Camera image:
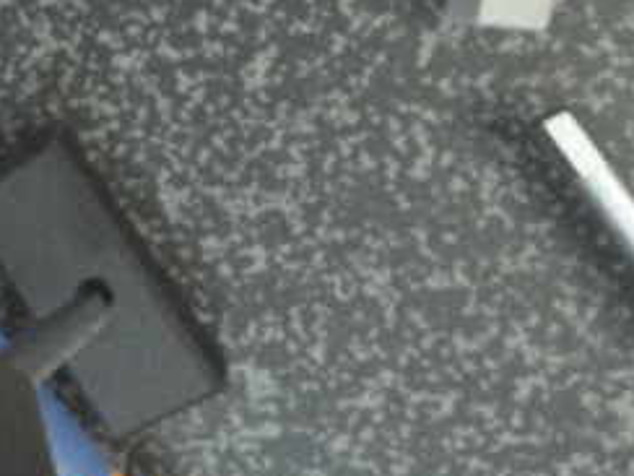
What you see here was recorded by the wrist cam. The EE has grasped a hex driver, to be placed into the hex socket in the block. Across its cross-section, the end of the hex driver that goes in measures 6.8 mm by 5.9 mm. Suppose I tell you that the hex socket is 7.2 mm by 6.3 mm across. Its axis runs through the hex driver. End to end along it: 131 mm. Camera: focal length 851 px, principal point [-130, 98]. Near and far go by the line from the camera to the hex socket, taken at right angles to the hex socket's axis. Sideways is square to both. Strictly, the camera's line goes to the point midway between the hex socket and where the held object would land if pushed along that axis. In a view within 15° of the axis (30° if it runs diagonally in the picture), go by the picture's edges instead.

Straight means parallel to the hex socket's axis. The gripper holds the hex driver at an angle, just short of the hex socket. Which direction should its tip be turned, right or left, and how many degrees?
Left, 9 degrees
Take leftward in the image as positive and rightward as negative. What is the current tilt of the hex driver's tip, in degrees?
-9°
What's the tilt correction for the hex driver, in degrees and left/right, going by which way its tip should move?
9° left
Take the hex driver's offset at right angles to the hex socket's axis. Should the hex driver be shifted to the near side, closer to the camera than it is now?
No
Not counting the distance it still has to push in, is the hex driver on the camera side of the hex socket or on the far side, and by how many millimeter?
On the camera side, 0.9 mm.
